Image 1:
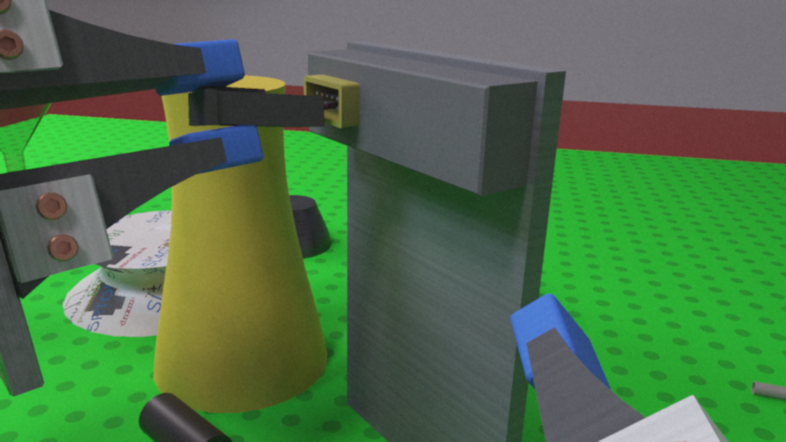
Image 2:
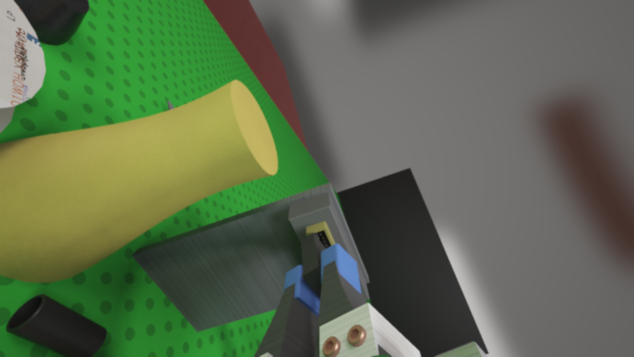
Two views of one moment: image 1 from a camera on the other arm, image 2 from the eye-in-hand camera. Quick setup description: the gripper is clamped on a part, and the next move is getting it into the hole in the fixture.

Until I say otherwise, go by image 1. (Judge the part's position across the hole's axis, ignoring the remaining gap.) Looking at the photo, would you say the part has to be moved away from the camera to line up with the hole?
No

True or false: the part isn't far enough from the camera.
False

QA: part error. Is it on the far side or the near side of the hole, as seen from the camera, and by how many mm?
Far side, 2.1 mm

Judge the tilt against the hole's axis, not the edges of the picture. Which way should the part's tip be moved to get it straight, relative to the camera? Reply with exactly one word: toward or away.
away

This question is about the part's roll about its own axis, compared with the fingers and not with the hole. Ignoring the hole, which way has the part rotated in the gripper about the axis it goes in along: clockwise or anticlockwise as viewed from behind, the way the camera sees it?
clockwise

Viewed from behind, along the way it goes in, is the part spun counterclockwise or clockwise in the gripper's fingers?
clockwise

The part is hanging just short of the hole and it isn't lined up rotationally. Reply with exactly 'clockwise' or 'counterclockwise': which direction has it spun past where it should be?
counterclockwise

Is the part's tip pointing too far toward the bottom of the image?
Yes

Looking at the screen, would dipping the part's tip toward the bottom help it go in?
No

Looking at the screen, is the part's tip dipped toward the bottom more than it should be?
Yes

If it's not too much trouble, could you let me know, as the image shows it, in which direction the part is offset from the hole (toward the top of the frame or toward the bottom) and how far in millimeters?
Toward the bottom of the frame, 2.6 mm
